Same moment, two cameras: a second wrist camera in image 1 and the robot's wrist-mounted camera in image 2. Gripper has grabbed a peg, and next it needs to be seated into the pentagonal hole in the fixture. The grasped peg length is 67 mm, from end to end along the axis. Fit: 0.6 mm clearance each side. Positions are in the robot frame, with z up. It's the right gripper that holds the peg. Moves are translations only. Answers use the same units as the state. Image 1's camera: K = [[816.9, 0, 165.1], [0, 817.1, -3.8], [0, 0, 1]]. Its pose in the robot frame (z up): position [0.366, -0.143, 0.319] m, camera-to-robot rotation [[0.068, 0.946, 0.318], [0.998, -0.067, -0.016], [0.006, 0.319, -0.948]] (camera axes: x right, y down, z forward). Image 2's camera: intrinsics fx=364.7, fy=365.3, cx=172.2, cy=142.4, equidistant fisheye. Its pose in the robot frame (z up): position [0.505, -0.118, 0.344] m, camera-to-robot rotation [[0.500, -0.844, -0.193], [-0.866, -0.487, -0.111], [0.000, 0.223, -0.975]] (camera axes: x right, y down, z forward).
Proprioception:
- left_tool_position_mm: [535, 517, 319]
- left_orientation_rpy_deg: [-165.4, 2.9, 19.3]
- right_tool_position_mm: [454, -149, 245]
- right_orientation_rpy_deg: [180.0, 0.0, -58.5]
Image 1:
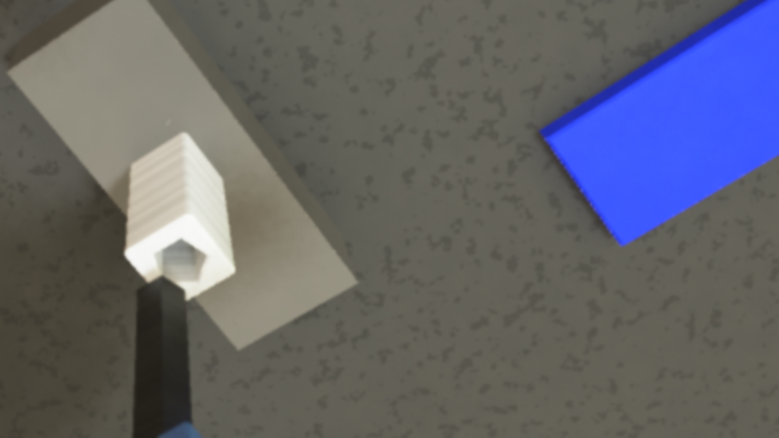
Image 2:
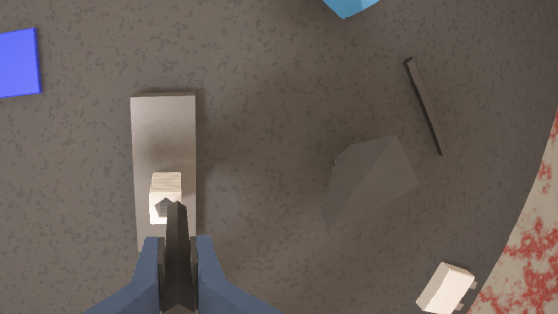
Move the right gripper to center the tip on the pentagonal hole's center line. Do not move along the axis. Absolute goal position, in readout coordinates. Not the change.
[451, -146, 245]
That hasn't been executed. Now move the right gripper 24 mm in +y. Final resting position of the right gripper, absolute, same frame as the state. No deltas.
[454, -125, 245]
